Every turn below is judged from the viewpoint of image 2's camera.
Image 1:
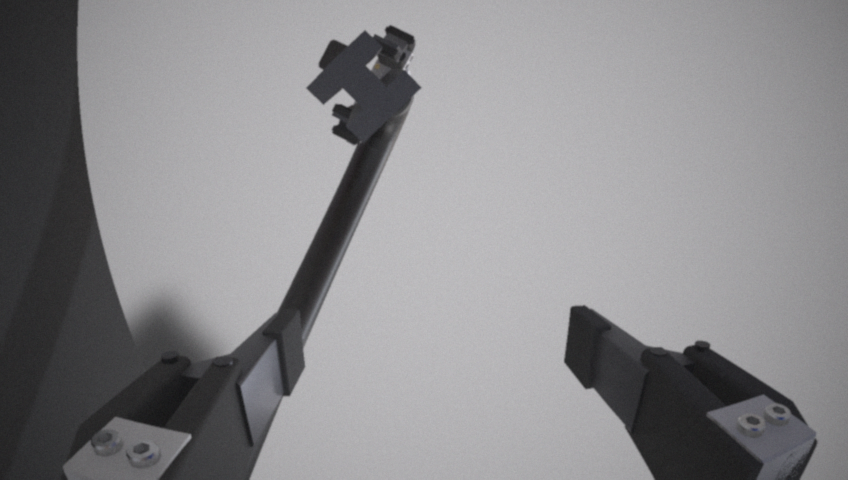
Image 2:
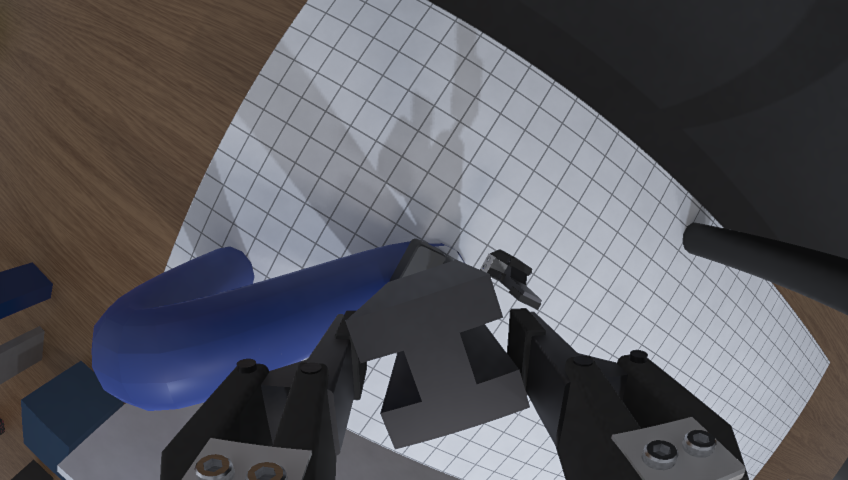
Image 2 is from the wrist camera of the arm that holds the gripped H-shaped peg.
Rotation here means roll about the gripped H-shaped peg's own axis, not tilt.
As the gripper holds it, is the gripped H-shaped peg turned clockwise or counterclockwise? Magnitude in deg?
18° counterclockwise
